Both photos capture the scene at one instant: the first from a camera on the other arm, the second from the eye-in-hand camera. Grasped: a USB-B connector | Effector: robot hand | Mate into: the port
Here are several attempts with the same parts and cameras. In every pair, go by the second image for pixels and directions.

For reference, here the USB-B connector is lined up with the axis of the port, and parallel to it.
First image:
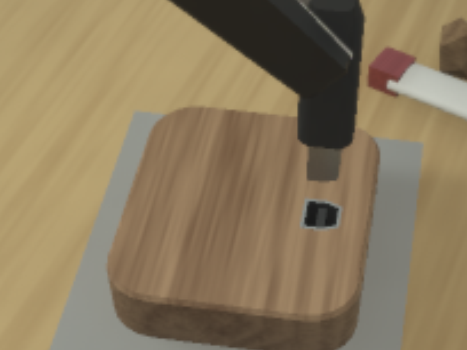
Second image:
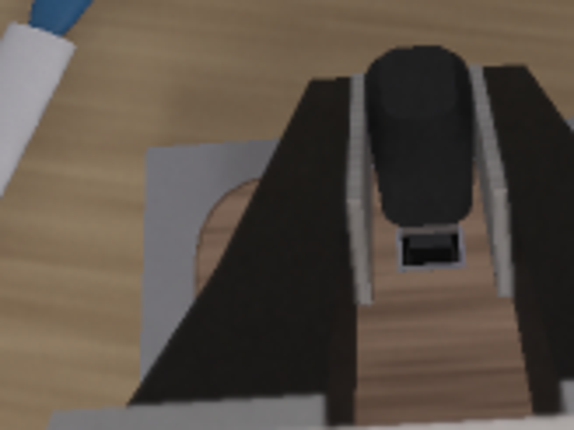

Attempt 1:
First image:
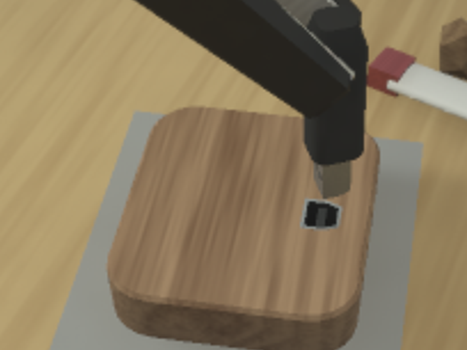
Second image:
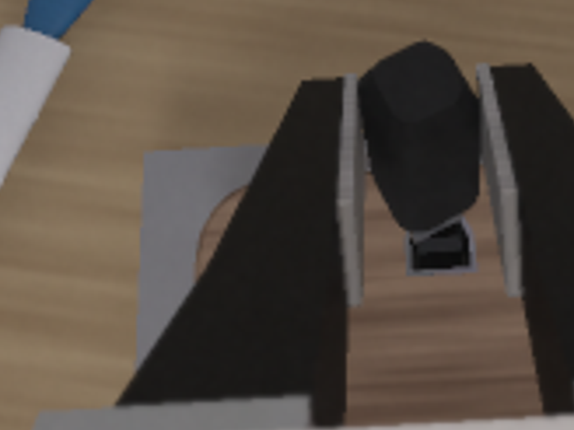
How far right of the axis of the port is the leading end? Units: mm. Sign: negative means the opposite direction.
-2
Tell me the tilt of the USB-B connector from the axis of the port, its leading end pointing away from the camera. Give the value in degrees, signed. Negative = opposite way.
2
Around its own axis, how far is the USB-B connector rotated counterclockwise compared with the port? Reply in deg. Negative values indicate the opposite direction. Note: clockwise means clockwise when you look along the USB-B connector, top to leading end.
24
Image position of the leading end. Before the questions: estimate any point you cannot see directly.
(427,209)
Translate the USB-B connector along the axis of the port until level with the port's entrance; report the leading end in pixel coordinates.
(427,229)

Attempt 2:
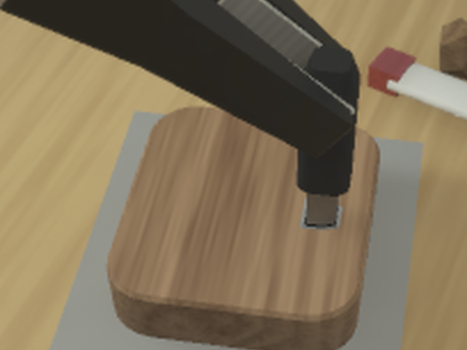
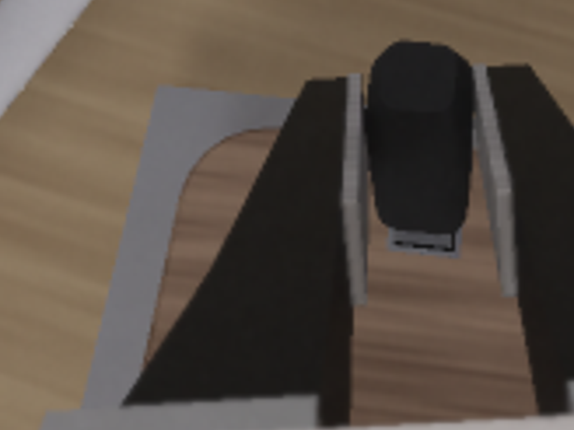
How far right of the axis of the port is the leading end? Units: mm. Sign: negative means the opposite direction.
0
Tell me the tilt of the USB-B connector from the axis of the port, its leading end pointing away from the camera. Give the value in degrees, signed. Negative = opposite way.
0
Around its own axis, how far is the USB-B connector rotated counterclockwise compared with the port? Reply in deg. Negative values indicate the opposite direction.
0
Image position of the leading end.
(425,220)
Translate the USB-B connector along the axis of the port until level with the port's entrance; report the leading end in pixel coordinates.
(425,220)

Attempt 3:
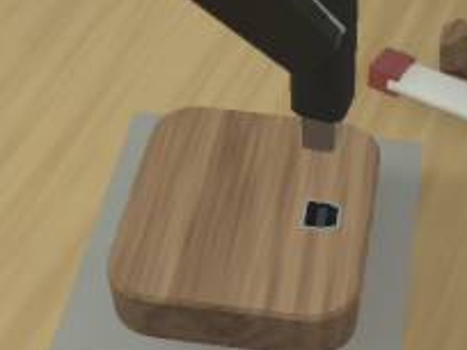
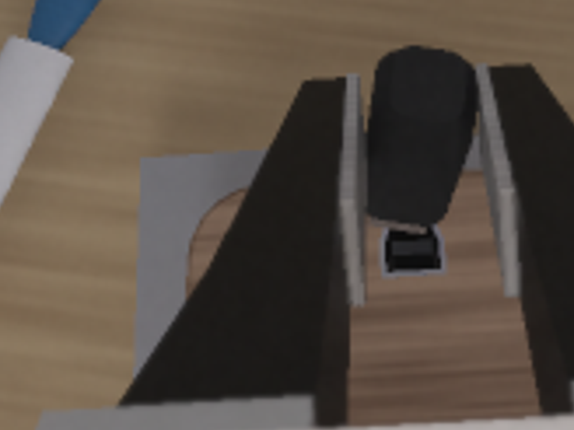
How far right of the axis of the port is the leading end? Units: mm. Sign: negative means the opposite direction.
-1
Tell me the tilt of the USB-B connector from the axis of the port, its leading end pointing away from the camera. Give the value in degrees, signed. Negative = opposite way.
2
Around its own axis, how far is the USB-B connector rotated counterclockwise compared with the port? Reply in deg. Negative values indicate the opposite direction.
-11
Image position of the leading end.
(399,205)
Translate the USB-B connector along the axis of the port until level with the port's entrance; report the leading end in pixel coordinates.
(405,251)

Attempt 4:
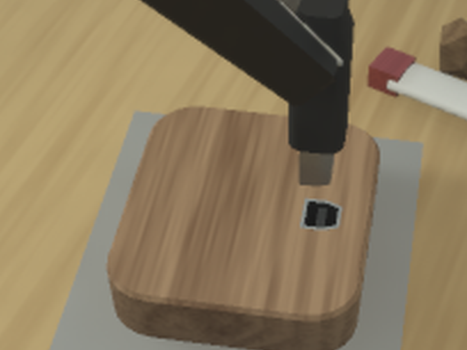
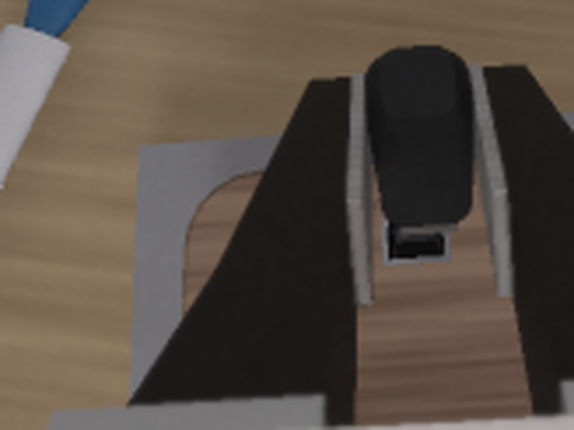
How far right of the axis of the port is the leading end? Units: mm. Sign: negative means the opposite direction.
2
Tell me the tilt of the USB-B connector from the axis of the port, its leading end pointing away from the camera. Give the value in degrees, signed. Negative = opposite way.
1
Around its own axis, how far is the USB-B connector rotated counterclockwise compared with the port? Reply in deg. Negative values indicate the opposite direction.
0
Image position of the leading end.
(427,209)
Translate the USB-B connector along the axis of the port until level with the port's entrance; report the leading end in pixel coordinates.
(431,241)
